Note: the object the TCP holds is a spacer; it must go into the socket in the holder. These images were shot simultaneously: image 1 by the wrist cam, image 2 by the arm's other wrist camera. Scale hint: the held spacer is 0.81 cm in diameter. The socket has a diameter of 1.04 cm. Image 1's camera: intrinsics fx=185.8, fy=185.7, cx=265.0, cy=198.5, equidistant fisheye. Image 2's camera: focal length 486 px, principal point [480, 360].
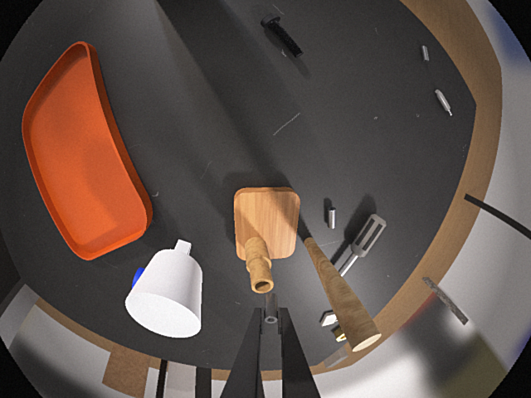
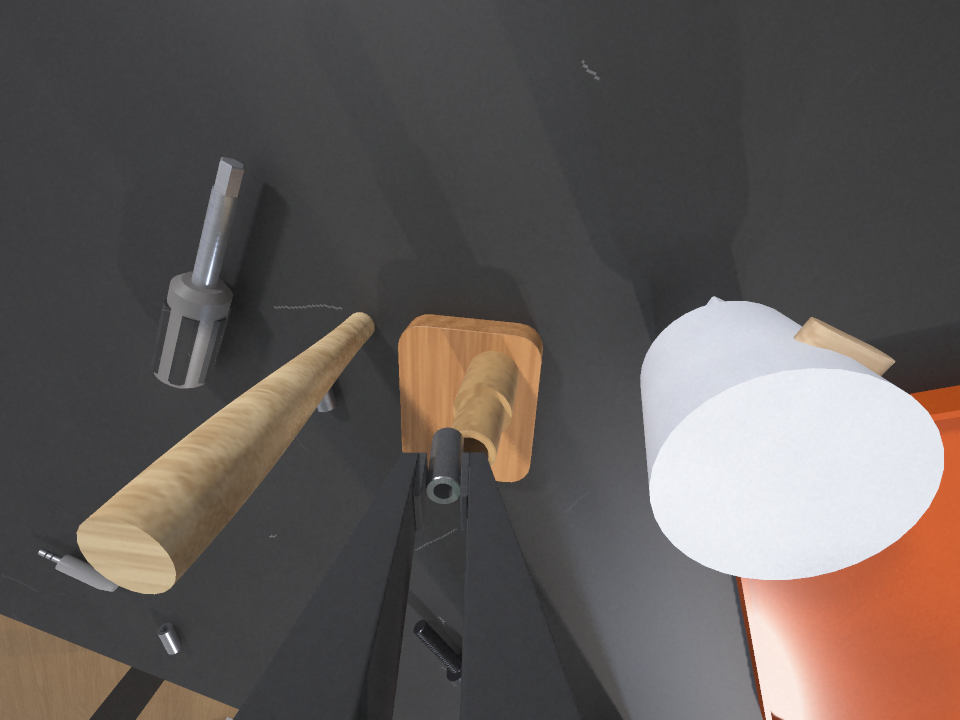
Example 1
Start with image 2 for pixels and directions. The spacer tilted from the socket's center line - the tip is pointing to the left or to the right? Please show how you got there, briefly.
Tip at [448, 440]
10 mm back along its center line: [445, 465]
If it were straight, that would be at [439, 464]
The difference has a component of 6.7 px to the right
At about 4.14 px/mm, that's 6.7 / 4.14 = 1.6 mm
Its back end leans asin(1.6 / 10) = 9° that way, so its tip points to the left
Answer: left

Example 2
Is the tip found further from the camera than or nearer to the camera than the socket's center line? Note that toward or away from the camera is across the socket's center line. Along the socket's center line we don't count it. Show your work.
Image 2: tip at [448, 440], socket at [469, 453]
Image 1: tip at [271, 296], socket at [262, 286]
Let g be the gap along the axis, d the offset away from image 2's camera, and s the offset to the right in image 2
s ≈ -6.5 mm
In image 2 it looks -1.5 mm out along the axis: 0.62 g + 0.78 d + 0.03 s = -1.5
In image 1 it looks 7.8 mm out along the axis: 0.75 g - 0.61 d - 0.24 s = 7.8
Solving: g = 4.2 mm, d = -5.0 mm
Answer: nearer

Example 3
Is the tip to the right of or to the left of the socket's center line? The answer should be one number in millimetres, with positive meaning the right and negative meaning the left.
-6.5

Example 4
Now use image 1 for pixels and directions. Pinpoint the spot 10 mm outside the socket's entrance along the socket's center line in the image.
[264, 298]

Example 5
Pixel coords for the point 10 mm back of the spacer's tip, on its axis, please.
[271, 308]

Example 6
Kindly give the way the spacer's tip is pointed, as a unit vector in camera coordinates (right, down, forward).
[0.02, -0.36, 0.93]

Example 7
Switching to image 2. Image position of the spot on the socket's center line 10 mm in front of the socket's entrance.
[462, 477]

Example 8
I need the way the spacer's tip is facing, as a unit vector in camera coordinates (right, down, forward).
[0.00, -0.46, 0.89]

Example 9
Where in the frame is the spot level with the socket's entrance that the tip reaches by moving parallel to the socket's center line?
[451, 431]

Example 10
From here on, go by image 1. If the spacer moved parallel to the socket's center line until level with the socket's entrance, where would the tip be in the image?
[270, 292]
